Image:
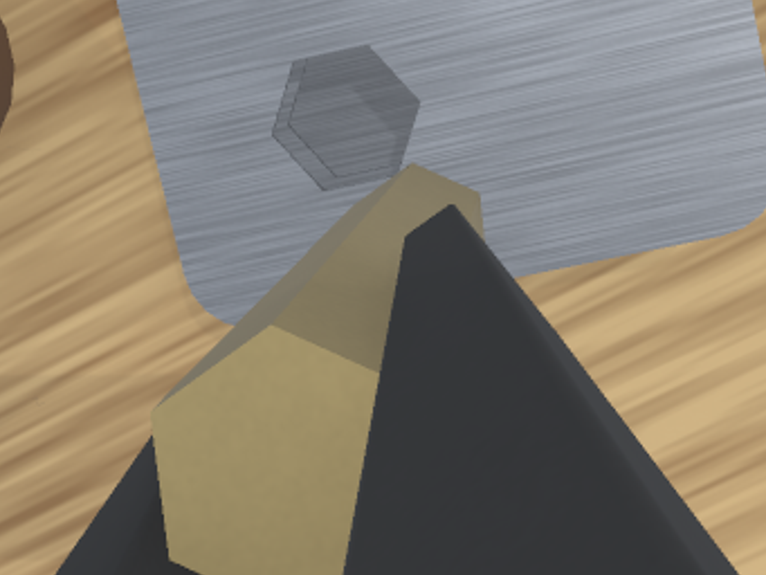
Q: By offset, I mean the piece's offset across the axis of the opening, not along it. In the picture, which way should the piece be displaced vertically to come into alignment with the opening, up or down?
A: Up

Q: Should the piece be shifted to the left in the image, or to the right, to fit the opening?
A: It should be shifted to the left.

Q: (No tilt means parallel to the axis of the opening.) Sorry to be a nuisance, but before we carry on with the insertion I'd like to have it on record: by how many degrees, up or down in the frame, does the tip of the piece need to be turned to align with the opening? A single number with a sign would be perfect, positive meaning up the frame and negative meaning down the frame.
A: +1.6°

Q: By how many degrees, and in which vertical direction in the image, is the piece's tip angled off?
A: 1.6° down

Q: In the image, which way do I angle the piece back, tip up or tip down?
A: Tip up

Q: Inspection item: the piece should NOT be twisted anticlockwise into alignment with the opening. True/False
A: True

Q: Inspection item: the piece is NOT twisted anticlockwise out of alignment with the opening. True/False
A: False

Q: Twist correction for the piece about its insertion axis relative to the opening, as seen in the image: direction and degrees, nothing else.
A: clockwise 23.9°
